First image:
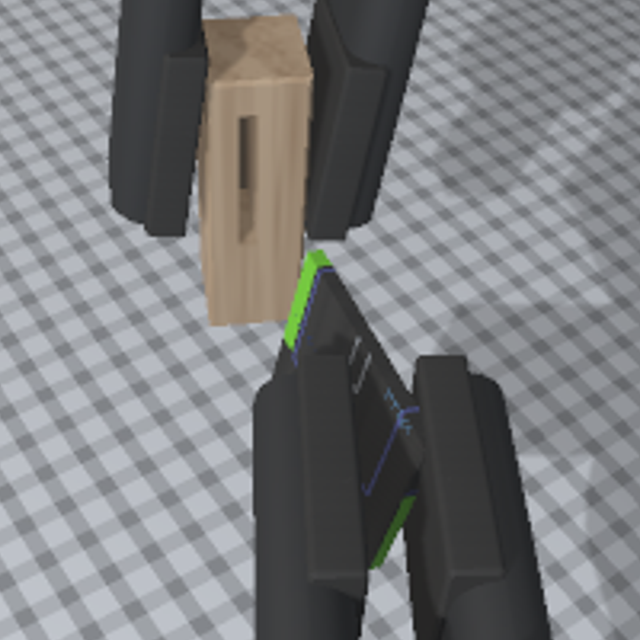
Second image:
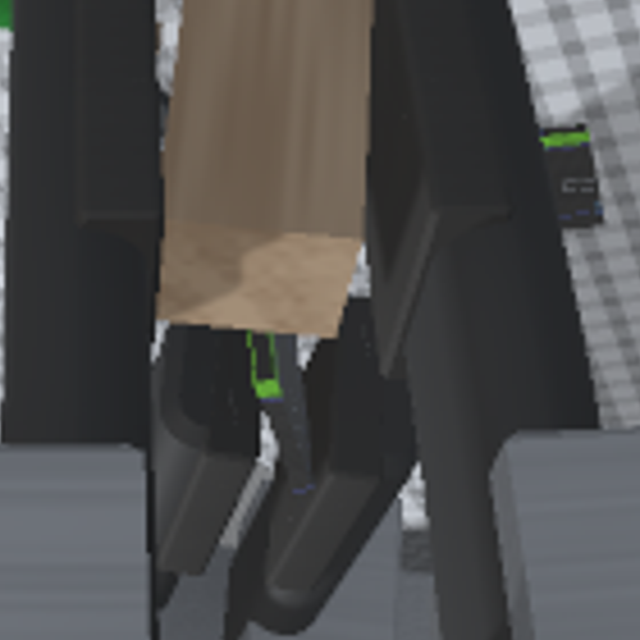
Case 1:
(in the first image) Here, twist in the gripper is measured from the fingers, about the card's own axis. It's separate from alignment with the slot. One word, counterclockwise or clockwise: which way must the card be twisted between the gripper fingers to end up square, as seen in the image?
counterclockwise
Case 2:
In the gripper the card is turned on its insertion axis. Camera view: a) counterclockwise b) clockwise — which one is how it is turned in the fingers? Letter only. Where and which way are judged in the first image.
b
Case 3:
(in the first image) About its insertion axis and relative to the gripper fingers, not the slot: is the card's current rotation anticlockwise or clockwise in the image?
clockwise
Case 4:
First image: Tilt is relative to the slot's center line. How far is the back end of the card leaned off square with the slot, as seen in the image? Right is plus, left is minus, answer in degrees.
14°
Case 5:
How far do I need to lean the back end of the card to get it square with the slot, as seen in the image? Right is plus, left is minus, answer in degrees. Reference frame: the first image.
-14°
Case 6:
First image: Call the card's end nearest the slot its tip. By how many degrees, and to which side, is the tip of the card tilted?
14° to the left
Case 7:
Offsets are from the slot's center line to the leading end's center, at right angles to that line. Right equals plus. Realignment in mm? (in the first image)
-2.6 mm
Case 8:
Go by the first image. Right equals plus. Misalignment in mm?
2.6 mm
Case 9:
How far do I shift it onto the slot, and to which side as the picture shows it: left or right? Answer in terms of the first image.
2.6 mm to the left
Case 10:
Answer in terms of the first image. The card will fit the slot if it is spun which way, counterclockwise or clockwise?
counterclockwise
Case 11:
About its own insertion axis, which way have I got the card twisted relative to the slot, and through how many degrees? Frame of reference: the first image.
Clockwise, through 11 degrees.
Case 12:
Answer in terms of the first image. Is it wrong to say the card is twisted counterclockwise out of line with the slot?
Yes
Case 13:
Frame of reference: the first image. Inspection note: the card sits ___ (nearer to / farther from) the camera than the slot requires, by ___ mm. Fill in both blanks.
Farther from, 1.9 mm
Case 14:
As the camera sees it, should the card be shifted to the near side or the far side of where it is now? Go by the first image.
the near side
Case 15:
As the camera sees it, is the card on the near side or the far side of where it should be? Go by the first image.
the far side
